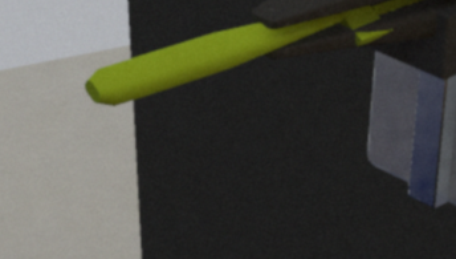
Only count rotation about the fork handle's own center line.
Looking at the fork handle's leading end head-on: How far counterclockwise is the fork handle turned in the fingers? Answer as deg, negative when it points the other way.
-30

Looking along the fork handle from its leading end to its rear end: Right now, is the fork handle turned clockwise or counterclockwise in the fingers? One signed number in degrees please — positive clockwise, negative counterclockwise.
+30
